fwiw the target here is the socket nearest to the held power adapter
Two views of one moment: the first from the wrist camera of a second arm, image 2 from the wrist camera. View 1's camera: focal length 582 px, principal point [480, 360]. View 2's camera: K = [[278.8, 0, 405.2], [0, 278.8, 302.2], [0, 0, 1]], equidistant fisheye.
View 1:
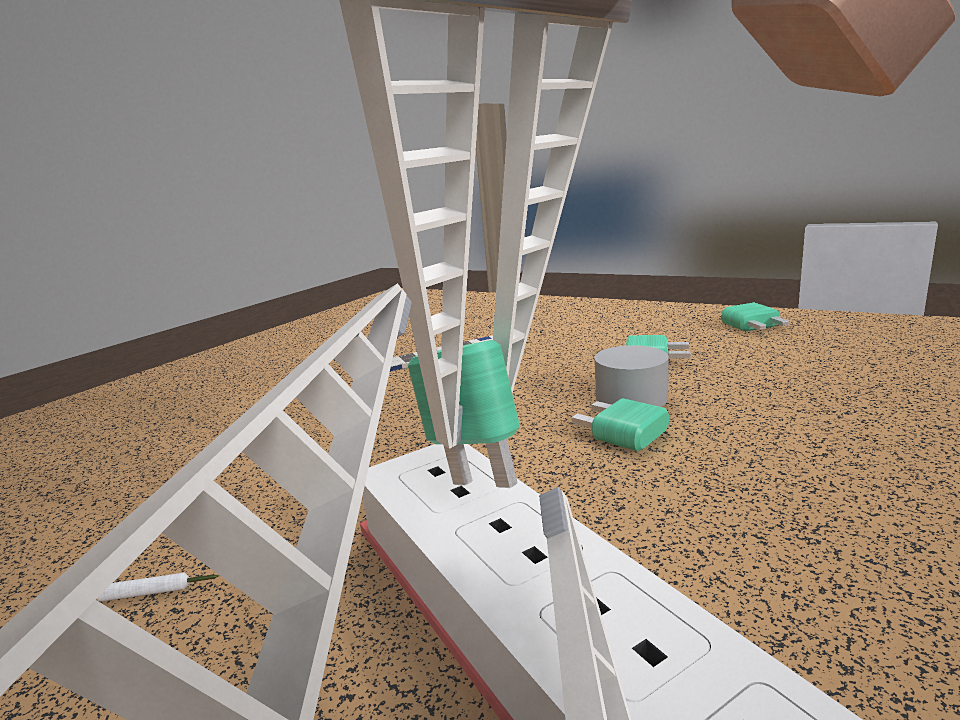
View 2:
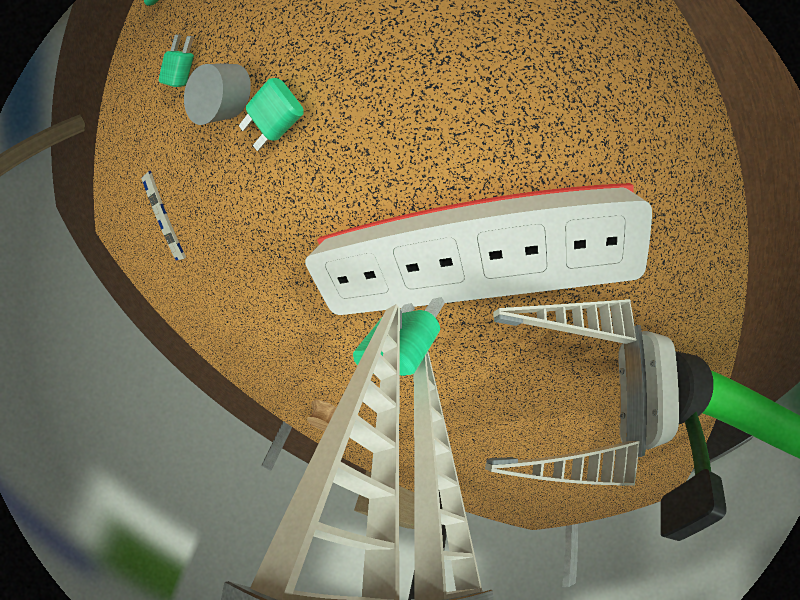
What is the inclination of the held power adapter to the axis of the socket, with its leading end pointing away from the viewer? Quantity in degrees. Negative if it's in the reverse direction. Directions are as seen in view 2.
-8
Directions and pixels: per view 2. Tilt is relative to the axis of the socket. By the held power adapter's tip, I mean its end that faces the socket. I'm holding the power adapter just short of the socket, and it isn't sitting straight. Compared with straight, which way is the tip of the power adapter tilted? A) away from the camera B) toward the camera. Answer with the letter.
B
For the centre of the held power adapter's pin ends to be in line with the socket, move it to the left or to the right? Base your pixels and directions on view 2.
left
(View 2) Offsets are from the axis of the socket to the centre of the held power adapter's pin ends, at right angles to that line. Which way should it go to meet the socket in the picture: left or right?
Left
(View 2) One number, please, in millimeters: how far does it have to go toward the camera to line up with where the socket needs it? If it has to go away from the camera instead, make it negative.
+9.6 mm
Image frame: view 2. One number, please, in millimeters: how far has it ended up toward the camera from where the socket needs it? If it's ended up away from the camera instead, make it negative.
-9.6 mm
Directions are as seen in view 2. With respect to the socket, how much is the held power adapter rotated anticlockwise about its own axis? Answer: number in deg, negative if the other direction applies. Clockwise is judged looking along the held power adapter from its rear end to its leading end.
16
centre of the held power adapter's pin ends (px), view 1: [484, 485]
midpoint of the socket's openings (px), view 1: [516, 539]
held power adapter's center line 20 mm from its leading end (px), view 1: [470, 429]
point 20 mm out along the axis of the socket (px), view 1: [512, 492]
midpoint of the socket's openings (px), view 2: [429, 265]
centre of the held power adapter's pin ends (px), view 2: [423, 303]
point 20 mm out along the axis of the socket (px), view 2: [423, 282]
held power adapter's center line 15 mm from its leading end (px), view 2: [411, 320]
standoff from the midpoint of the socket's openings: 25.9 mm
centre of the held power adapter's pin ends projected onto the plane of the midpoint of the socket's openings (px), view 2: [430, 278]
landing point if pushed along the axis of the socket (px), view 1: [491, 547]
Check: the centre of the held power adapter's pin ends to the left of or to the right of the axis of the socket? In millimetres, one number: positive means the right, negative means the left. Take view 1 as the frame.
-9.5
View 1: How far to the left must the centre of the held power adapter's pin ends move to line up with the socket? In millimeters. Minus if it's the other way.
-9.5
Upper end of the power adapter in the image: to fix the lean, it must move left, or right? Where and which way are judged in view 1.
right
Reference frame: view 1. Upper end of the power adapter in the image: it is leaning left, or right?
left
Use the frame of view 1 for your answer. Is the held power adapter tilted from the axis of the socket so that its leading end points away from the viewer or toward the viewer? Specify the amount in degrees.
15° toward
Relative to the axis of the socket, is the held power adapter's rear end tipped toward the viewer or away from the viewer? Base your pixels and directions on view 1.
away
